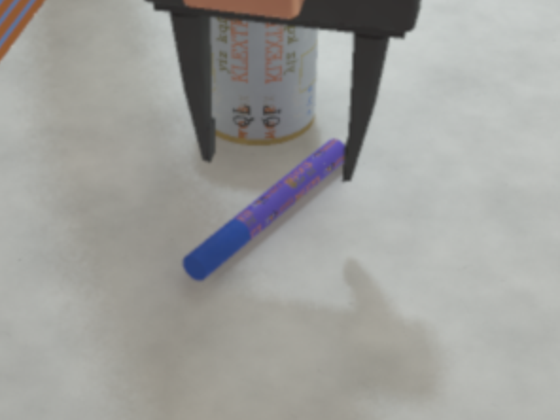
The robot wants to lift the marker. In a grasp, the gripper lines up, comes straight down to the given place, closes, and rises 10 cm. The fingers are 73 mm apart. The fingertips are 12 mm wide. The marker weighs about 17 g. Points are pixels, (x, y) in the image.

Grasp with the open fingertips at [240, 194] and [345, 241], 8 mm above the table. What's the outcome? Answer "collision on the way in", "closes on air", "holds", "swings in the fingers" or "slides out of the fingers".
holds
